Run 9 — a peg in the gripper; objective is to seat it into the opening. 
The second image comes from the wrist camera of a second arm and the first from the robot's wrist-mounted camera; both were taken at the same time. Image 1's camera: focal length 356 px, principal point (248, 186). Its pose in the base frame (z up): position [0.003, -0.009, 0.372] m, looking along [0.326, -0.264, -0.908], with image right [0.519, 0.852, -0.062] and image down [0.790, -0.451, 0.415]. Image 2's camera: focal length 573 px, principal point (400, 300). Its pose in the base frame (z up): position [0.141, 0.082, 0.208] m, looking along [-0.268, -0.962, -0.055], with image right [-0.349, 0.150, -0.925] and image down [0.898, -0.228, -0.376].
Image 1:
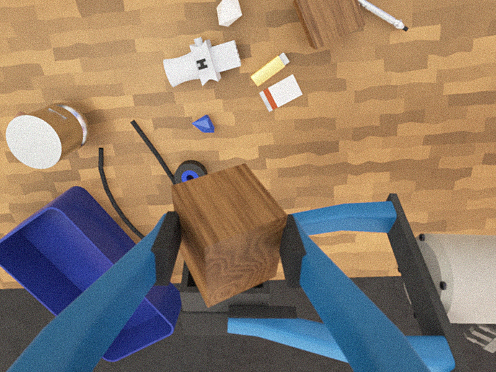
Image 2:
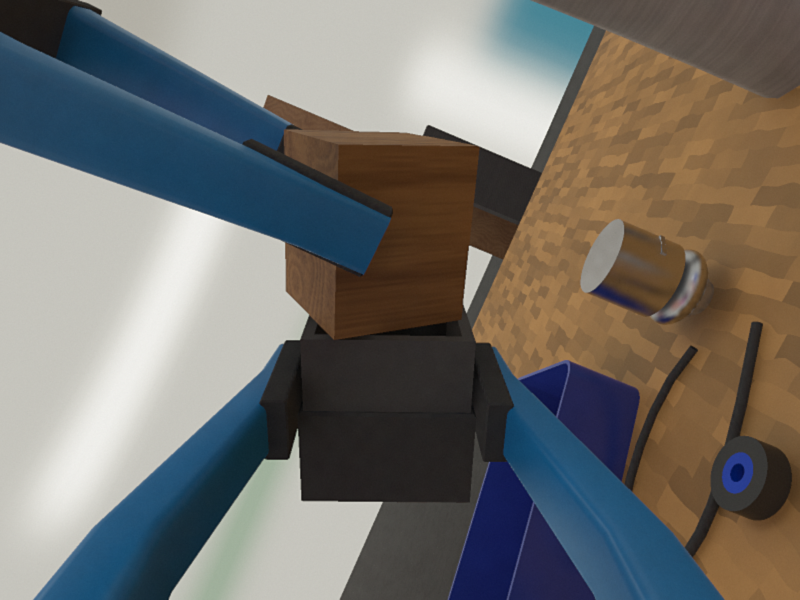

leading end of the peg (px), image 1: (226, 262)
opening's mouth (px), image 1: (226, 254)
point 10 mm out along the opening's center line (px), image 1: (226, 244)
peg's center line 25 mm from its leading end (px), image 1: (226, 234)
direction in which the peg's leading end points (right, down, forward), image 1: [-0.05, 0.73, 0.68]
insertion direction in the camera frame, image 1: [-0.05, 0.70, 0.71]
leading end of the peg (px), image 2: (370, 304)
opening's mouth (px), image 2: (388, 308)
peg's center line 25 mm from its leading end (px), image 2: (373, 227)
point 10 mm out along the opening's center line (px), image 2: (389, 278)
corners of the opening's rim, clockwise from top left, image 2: (329, 286), (448, 288), (462, 336), (314, 334)
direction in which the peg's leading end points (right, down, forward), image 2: [-0.06, 0.94, 0.34]
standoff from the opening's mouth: 1.2 mm
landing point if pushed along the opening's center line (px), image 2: (370, 308)
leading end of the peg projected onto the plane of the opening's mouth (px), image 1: (226, 263)

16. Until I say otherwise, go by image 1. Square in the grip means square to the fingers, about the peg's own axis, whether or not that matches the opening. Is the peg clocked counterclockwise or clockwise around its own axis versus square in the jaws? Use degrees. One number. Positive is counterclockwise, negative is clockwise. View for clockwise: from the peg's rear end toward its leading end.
28

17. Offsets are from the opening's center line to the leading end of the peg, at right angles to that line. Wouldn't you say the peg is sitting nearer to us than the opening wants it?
Yes

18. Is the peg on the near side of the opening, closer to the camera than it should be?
Yes

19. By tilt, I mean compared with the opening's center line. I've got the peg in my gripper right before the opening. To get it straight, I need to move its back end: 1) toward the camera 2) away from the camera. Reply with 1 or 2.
1

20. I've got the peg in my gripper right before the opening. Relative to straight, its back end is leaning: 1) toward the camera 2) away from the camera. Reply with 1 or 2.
2

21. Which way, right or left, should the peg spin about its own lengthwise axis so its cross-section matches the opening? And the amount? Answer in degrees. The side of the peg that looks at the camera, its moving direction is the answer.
28° left

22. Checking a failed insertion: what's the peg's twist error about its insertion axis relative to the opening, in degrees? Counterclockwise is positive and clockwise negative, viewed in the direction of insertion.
28°

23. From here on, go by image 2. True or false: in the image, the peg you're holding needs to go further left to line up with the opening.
False
